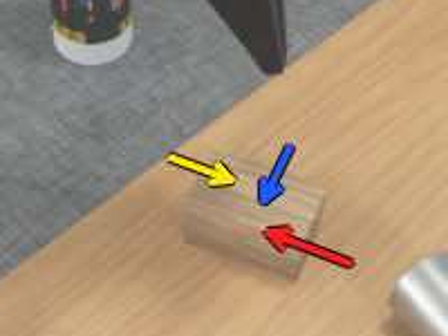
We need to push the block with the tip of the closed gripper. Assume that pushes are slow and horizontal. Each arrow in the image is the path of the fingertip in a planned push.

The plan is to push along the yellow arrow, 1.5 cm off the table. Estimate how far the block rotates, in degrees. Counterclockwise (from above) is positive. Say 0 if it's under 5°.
-8
